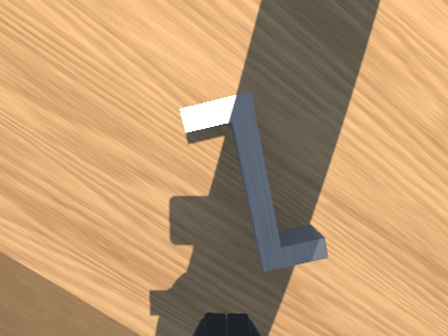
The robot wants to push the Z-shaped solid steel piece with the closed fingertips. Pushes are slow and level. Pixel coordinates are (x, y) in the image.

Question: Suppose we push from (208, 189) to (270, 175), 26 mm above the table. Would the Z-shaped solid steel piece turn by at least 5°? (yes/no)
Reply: yes
